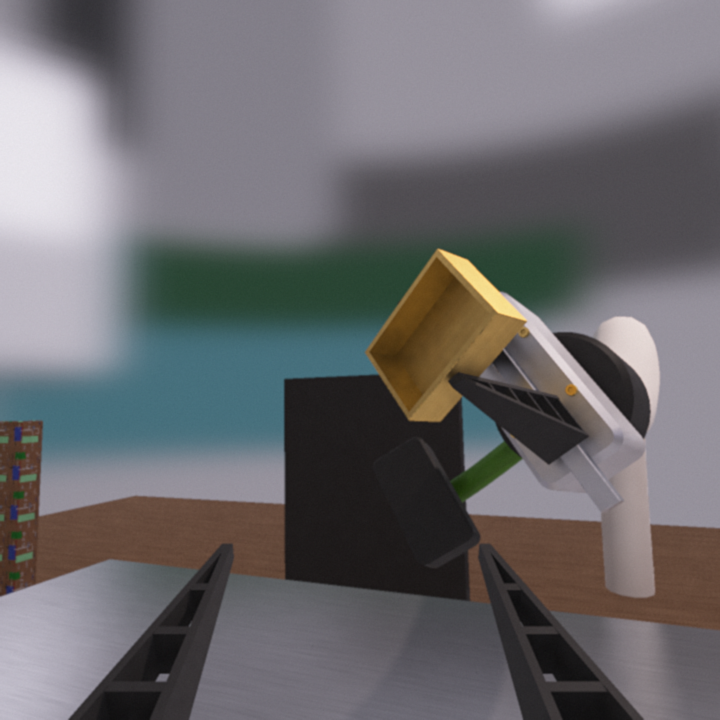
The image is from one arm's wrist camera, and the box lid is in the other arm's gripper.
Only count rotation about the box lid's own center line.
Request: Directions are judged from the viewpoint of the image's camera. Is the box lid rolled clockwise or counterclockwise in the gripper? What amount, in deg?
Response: 4 degrees counterclockwise
